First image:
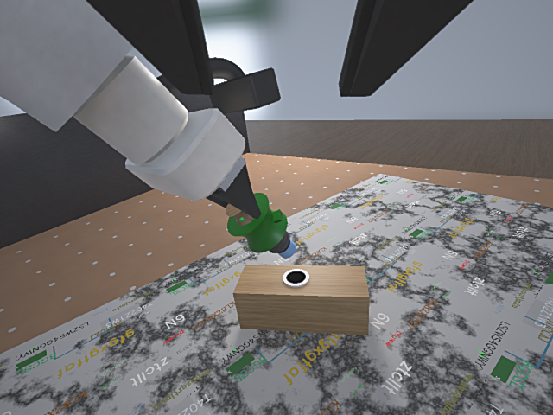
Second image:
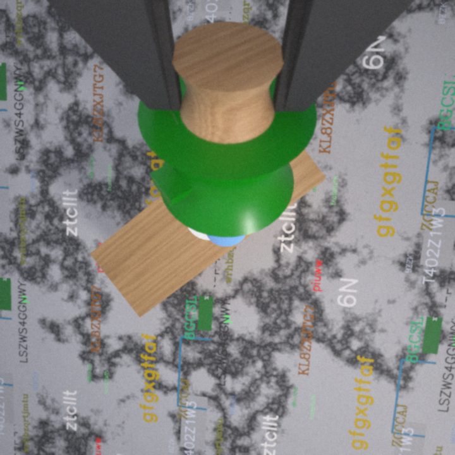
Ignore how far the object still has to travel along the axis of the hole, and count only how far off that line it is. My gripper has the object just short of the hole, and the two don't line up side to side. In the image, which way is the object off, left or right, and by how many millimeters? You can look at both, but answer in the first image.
Left, 5 mm
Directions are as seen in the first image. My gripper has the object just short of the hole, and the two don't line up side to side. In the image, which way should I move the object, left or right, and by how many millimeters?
Right, 5 mm
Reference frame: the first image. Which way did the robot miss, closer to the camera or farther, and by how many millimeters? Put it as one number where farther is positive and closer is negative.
+11 mm
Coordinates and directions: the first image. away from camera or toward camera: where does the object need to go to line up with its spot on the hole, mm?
toward camera, 11 mm
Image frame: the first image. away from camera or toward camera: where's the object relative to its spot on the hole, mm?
away from camera, 11 mm
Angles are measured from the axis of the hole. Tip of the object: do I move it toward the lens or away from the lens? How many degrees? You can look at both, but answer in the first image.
Toward the lens, 20.6°
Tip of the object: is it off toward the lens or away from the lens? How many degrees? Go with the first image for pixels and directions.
Away from the lens, 20.6°
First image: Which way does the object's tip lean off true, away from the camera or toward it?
Away
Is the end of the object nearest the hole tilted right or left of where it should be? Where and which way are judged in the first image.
right
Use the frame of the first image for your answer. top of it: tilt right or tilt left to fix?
right
